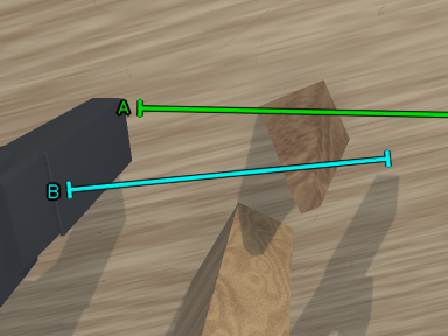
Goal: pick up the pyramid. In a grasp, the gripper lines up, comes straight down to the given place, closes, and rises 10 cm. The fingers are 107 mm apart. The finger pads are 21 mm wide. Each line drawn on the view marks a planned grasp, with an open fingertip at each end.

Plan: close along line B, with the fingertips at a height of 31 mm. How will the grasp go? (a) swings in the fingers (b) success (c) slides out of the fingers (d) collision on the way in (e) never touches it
b
